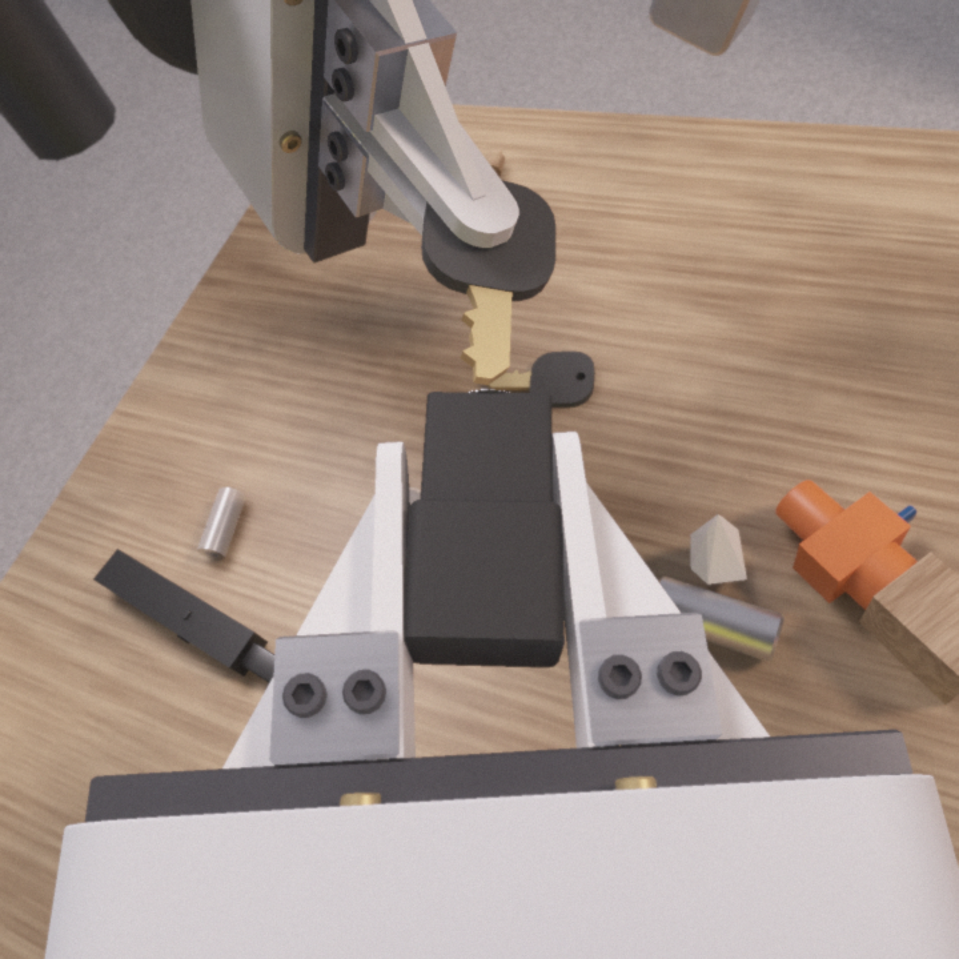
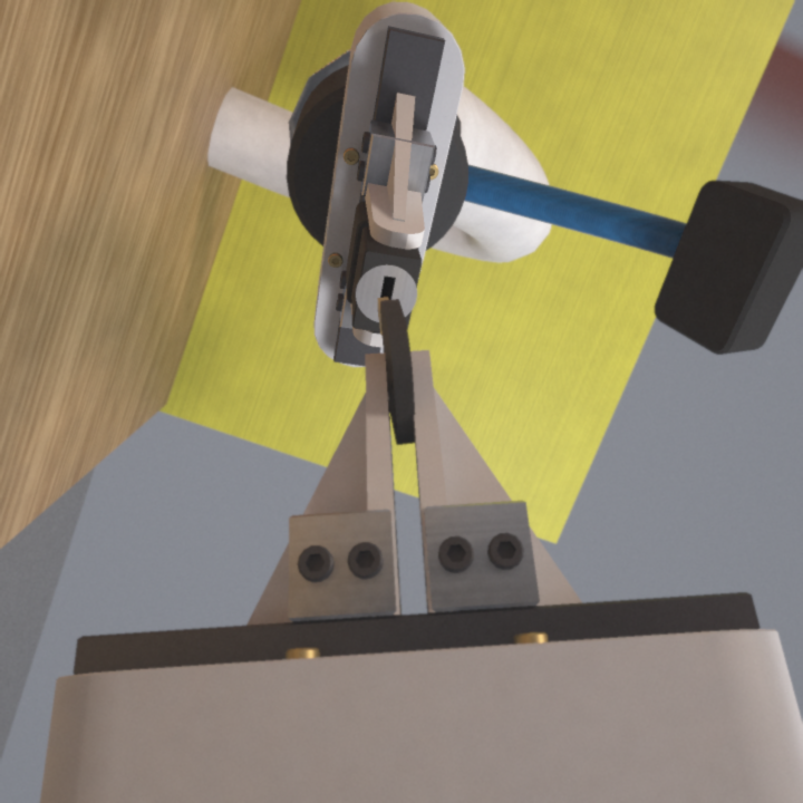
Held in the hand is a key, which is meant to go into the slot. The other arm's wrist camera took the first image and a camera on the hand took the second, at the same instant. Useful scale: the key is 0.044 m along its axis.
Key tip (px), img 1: (482, 380)
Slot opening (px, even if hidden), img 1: (489, 412)
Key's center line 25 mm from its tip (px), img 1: (488, 264)
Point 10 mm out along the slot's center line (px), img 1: (491, 363)
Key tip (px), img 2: (383, 310)
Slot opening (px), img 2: (386, 294)
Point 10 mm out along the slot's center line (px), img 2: (388, 310)
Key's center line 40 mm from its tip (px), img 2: (402, 392)
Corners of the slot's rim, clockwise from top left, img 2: (384, 275), (395, 277), (388, 313), (377, 311)
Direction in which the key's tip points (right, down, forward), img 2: [-0.11, -0.49, 0.86]
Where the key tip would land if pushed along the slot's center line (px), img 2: (381, 299)
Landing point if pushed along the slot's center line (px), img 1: (481, 415)

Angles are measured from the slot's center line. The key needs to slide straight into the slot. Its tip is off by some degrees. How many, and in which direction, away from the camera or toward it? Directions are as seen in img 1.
2 degrees, away from the camera.

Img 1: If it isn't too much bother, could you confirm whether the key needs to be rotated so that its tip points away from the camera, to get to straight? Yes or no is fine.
No

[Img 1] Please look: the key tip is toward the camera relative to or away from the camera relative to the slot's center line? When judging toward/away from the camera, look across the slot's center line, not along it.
Away

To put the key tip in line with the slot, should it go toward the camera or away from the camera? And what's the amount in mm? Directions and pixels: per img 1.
Toward, 1.0 mm

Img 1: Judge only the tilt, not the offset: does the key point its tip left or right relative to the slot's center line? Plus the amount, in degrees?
Left, 1°

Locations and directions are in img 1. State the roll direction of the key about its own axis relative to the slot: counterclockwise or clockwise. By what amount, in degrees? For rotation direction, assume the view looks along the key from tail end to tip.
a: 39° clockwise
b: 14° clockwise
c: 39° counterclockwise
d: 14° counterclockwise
d

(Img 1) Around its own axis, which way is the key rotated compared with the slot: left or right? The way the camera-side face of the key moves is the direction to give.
Right

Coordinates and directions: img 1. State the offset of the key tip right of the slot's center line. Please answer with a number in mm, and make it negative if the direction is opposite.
-1.5

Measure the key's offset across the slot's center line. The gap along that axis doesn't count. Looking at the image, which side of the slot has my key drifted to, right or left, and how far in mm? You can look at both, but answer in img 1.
Left, 1.5 mm
